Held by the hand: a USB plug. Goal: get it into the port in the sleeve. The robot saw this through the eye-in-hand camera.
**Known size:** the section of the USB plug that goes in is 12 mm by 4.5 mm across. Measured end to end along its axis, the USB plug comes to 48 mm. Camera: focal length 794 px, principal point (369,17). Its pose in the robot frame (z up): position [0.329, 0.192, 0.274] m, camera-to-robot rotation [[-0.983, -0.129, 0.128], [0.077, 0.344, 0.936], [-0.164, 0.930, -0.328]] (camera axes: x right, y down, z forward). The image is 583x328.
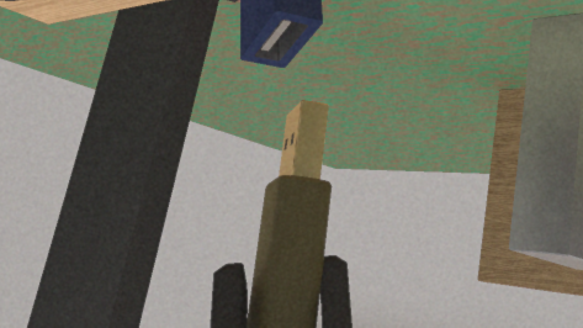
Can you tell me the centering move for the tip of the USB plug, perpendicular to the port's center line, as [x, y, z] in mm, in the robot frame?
[3.6, -2.7, 0.3]
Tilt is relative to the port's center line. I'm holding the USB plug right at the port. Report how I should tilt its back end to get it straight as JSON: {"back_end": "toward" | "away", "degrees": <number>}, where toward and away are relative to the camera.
{"back_end": "toward", "degrees": 14.5}
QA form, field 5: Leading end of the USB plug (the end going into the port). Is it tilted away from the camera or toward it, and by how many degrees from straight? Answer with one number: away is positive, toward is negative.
-14.5°
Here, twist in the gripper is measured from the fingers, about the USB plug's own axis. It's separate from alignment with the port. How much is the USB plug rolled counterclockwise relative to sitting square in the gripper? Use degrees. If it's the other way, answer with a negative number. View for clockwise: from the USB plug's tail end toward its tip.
-14.0
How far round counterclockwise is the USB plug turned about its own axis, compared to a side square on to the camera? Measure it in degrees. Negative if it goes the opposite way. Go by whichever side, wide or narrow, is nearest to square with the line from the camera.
-10.9
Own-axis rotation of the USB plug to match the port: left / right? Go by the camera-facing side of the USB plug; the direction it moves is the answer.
right
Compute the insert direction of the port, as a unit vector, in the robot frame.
[0.26, 0.23, -0.94]
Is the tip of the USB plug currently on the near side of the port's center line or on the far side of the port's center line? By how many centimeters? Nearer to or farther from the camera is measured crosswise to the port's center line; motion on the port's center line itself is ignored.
0.22 cm to the far side
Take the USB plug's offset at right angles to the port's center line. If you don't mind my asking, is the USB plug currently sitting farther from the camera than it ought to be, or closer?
farther
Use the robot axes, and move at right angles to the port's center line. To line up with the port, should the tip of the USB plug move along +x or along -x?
+x
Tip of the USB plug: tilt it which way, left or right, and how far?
9.5° to the left
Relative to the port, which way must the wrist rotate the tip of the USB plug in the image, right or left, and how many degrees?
Left, 9.5 degrees
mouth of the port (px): (280,41)
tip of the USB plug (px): (307,109)
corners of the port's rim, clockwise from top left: (282,19), (309,25), (279,61), (253,56)
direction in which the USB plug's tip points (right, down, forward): [0.09, -0.93, 0.34]
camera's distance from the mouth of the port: 13.5 cm
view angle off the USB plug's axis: 76.9°
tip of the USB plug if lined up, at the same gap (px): (282,104)
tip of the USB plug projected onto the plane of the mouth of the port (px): (304,47)
